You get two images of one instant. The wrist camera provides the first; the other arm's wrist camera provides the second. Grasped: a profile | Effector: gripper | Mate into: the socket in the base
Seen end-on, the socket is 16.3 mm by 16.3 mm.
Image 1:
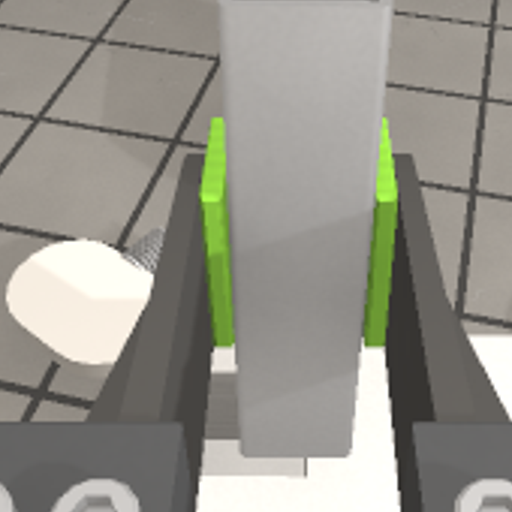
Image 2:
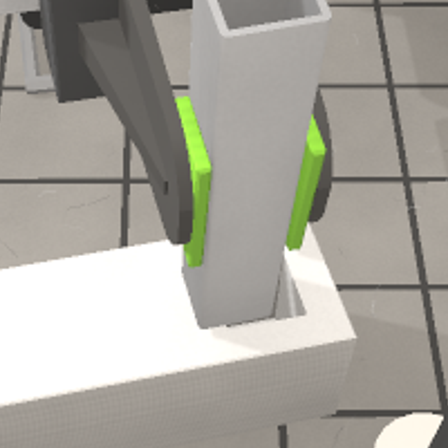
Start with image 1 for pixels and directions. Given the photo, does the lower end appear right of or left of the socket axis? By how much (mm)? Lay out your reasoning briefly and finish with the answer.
Lower end at [295, 410], socket at [248, 421]
Gap along the axis ≈ 2.1 mm
Pushed straight in, it lands at [295, 418]
Its miss has a component of 46.3 px right
Scale that way ≈ 7.05 px/mm
Offset = 46.3 / 7.05 = 6.6 mm
Answer: Right, 6.6 mm
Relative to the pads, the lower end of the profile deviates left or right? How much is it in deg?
Left, 1°
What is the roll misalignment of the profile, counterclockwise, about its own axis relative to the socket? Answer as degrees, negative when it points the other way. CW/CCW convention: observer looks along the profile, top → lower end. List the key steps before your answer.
Across its lower end, its midline runs from [241, 411] to [348, 410]
Matched to the socket, that would run from [241, 410] to [348, 411]
So it's rolled about 1° counterclockwise
Answer: 1
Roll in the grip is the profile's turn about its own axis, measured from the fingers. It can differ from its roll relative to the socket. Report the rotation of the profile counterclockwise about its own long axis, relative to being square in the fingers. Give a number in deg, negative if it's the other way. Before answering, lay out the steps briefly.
Across its lower end, its midline runs from [241, 411] to [348, 410]
Square in the fingers, that would run from [241, 410] to [348, 411]
So it's rolled about 1° counterclockwise
Answer: 1
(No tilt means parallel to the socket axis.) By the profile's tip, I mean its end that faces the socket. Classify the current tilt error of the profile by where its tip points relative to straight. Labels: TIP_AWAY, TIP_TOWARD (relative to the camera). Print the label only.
TIP_TOWARD
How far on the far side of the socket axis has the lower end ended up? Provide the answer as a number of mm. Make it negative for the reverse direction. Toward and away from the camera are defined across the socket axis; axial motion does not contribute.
0.3
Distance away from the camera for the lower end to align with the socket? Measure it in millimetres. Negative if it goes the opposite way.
-0.3
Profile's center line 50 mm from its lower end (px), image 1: [301, 111]
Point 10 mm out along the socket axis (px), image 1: [246, 382]
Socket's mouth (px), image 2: [256, 291]
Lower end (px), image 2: [226, 292]
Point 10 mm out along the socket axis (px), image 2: [260, 255]
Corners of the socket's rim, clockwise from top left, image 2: [207, 268], [284, 254], [307, 314], [227, 329]
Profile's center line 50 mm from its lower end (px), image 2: [250, 85]
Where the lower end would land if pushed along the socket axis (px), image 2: [225, 299]
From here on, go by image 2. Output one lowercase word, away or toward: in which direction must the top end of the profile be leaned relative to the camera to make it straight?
away
